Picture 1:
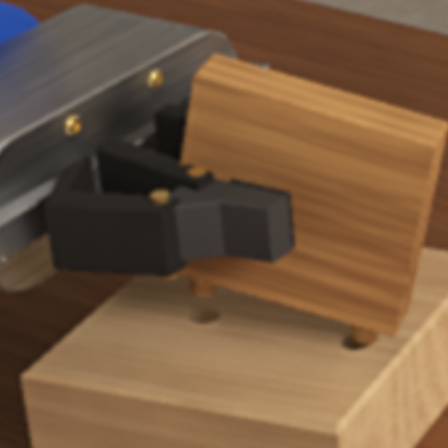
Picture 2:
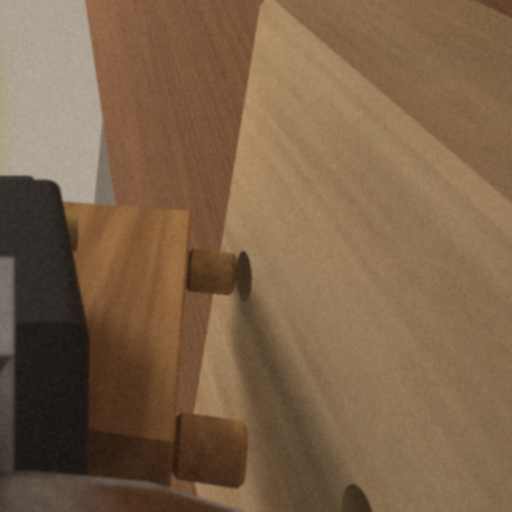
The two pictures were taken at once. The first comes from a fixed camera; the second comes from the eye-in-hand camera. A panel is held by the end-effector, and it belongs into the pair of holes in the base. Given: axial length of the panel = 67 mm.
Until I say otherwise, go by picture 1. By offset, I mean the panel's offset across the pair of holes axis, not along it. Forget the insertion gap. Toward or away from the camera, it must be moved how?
Away from the camera
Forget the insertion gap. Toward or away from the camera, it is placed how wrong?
Too much toward the camera
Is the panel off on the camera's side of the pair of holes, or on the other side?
the camera's side
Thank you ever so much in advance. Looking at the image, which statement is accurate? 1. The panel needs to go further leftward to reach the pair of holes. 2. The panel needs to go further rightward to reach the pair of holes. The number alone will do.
1
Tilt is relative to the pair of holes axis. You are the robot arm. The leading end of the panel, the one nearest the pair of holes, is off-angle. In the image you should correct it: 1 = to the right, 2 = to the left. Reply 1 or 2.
1
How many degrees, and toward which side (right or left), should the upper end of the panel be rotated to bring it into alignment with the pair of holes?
13° to the left
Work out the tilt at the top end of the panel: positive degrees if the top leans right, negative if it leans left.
+13°
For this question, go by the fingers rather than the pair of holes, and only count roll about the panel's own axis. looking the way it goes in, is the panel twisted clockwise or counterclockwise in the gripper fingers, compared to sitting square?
counterclockwise
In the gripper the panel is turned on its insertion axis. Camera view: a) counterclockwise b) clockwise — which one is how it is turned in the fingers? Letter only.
a
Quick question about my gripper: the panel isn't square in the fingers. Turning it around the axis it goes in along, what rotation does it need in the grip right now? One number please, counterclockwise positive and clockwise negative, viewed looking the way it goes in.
-17°
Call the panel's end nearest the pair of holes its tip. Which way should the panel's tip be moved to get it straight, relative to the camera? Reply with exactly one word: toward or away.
toward
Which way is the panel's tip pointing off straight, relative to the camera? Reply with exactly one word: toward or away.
away
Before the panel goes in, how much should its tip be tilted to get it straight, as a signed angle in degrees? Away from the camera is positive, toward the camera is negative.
-5°
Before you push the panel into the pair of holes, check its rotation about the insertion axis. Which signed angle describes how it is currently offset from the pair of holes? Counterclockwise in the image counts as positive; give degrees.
+9°
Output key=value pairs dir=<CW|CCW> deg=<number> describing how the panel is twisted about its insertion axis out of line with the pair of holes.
dir=CCW deg=9
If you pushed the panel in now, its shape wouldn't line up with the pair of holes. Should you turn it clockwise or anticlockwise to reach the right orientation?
Turn it clockwise.
